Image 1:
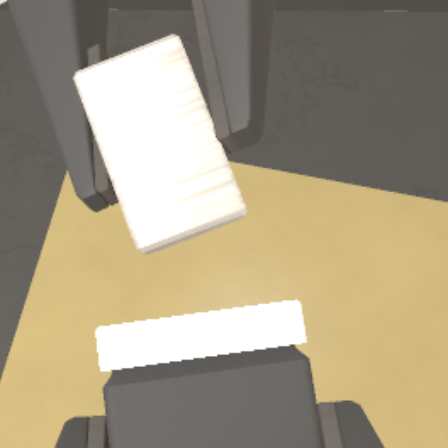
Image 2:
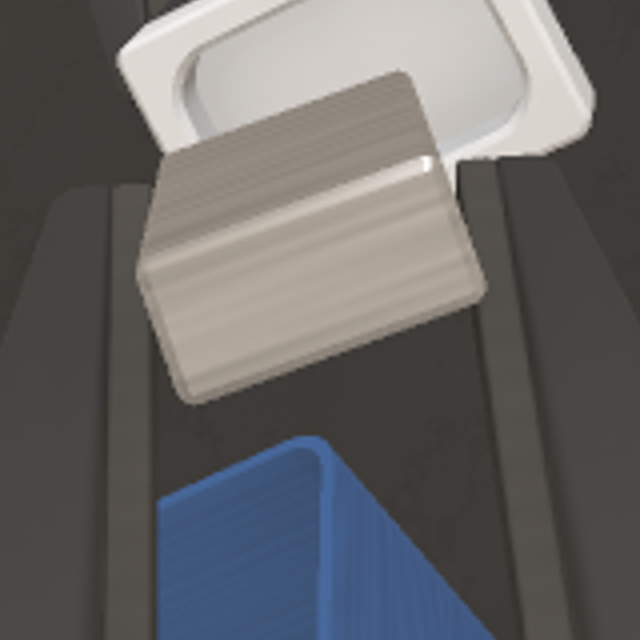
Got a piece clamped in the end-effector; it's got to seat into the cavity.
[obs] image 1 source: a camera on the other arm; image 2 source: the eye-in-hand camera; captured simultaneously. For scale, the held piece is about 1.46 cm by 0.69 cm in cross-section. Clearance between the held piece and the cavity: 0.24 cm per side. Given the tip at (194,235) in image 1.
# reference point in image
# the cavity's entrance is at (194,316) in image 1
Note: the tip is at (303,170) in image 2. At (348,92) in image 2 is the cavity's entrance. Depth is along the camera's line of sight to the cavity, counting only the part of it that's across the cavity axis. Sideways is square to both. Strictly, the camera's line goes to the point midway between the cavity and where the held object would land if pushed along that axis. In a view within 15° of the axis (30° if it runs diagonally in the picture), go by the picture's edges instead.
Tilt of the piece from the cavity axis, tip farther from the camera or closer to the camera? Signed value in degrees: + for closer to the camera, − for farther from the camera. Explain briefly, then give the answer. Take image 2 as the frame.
Tip at (303,170)
20 mm back along its center line: (309,257)
If it were straight, that would be at (226,302)
The difference has a component of 77.5 px closer to the camera
At about 20.45 px/mm, that's 77.5 / 20.45 = 3.8 mm
Its rear end leans asin(3.8 / 20) = 11° that way, so its tip points farther from the camera
So: -11
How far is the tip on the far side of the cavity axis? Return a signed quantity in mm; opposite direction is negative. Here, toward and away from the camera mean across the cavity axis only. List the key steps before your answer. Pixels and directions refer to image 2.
Image 2: tip at (303,170), cavity at (348,92)
Image 1: tip at (194,235), cavity at (194,316)
Let g be the gap along the axis, d the offset away from image 2's camera, and s the offset to the right in image 2
s ≈ 0.0 mm
In image 2 it looks 4.9 mm out along the axis: 0.31 g + 0.95 d = 4.9
In image 1 it looks 10.0 mm out along the axis: 1.0 g - 0.02 d - 0.03 s = 10.0
Solving: g = 10.0 mm, d = 1.9 mm
So: +1.9
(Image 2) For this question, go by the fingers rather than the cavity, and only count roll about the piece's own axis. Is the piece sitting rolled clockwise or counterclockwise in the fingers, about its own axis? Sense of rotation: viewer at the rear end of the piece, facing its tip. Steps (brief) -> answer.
Across its tip, its midline runs from (188,211) to (417,128)
Square in the fingers, that would run from (181,179) to (424,161)
So it's rolled about 16° counterclockwise
So: counterclockwise
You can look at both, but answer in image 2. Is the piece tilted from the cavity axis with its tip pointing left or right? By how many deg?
left, 7°
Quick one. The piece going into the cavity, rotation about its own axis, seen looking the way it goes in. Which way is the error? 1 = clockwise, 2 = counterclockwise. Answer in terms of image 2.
1
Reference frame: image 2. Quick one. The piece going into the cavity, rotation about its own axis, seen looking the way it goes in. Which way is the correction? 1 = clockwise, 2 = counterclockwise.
2
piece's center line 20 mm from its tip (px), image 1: (139,91)
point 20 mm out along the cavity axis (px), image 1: (172,158)
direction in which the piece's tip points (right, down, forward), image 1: [0.35, 0.92, -0.16]
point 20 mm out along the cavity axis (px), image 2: (285,200)
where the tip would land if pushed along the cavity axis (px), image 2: (333,117)
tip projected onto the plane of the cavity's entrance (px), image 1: (205,314)
